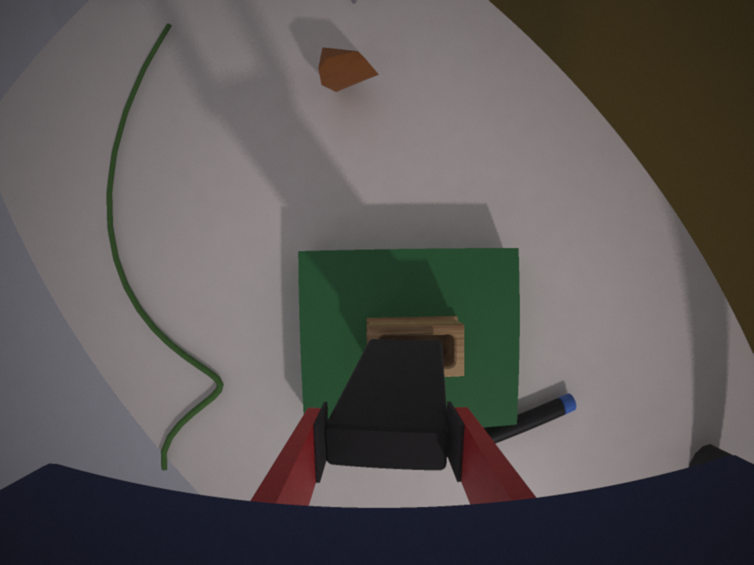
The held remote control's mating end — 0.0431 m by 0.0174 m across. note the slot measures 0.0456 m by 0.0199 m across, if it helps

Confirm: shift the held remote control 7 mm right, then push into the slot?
No. Swing the held remote control's tail end 7° right and 8° up in the image, pivoting on its tip. Then make that move, and push it straight in.
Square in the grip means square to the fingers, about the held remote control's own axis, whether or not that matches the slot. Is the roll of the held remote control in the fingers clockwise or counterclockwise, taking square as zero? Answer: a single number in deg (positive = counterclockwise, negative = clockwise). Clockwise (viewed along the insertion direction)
1
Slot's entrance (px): [417, 352]
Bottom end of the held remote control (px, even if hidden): [404, 353]
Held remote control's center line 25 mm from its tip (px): [402, 367]
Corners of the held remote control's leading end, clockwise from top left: [370, 340], [439, 341], [439, 365], [370, 364]
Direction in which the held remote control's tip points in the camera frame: [0.12, -0.14, 0.98]
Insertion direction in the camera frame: [0.00, 0.00, 1.00]
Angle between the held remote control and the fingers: 11°
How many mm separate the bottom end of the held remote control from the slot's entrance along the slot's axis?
Can't tell exactly from nearly end-on: about 0 to 25 mm. A side view would help.
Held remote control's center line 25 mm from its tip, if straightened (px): [407, 361]
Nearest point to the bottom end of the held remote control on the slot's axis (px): [417, 353]
